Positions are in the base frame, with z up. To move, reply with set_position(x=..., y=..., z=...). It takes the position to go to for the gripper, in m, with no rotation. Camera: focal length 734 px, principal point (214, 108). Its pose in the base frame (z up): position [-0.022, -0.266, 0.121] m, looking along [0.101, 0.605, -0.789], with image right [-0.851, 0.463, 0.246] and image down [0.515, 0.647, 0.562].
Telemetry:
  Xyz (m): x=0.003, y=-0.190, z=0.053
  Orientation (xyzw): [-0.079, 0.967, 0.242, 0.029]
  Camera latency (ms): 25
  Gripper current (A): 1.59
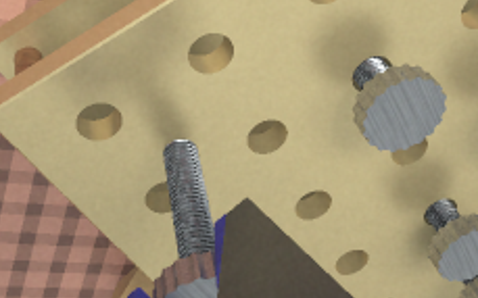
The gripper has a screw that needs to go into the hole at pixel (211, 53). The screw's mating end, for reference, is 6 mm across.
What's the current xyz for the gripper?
x=0.003, y=-0.190, z=0.053
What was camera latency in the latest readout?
25 ms
